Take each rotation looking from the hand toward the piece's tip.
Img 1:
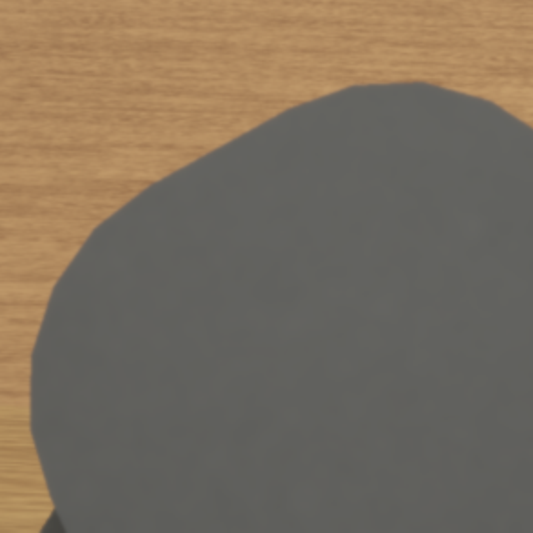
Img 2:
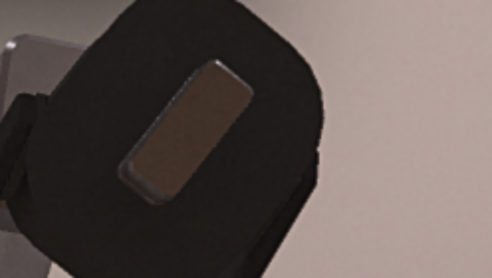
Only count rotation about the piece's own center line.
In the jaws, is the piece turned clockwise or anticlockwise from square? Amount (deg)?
29° anticlockwise
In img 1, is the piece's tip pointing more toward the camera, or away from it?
away
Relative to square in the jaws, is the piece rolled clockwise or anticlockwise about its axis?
anticlockwise
